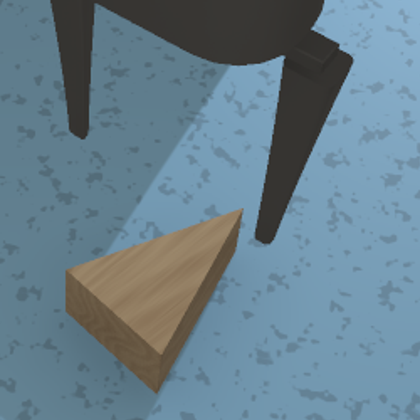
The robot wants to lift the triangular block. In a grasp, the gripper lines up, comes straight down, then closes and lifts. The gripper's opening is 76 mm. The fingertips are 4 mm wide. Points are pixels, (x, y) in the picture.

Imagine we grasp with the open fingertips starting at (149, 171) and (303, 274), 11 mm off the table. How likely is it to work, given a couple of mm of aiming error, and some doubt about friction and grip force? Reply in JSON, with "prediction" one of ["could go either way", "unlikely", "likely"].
{"prediction": "could go either way"}
